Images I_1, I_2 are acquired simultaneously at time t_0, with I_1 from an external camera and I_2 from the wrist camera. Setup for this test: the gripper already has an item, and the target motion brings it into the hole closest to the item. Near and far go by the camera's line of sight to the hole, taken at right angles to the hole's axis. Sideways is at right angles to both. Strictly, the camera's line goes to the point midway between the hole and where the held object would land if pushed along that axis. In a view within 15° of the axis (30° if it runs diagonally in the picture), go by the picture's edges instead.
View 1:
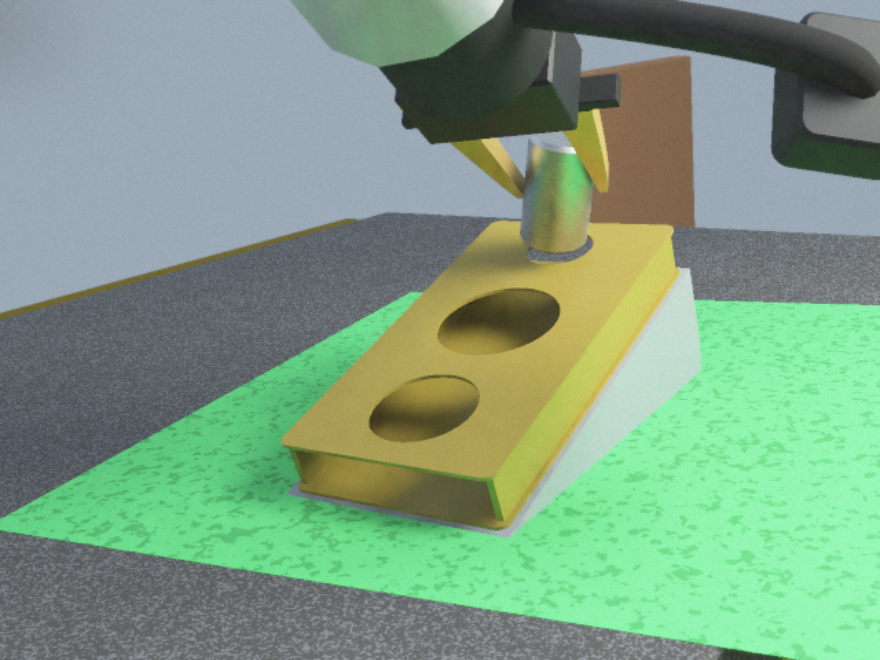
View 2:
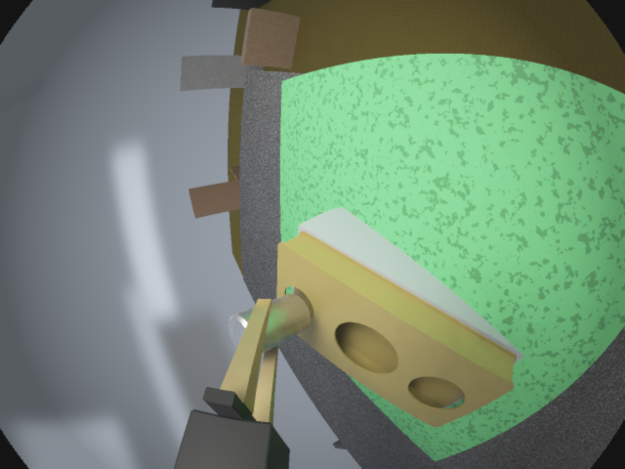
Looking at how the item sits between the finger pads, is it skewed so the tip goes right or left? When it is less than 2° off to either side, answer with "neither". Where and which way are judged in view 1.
left
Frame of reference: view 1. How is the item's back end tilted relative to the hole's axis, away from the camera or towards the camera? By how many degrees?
6° towards
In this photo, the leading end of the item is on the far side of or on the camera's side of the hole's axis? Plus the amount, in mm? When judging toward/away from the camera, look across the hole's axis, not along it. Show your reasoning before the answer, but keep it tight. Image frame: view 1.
View 1: tip at (552, 238), hole at (559, 248)
View 2: tip at (296, 311), hole at (298, 303)
Let g be the gap along the axis, d the offset away from view 1's camera, and s the offset to the right in view 1
s ≈ -2.2 mm
In view 1 it looks 4.9 mm out along the axis: 0.9 g + 0.44 d = 4.9
In view 2 it looks 4.4 mm across the axis (down is positive): -0.56 d - 0.83 s = 4.4
Solving: g = 7.7 mm, d = -4.6 mm
So: 4.6 mm to the camera's side
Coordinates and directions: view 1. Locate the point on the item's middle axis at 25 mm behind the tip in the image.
(558, 191)
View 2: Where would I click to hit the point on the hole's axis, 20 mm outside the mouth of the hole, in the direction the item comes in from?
(281, 316)
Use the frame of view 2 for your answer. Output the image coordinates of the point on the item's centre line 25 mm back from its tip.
(273, 322)
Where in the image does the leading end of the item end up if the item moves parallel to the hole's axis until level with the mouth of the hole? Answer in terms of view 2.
(303, 306)
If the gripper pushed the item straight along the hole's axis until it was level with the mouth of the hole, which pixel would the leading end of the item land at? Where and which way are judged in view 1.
(555, 253)
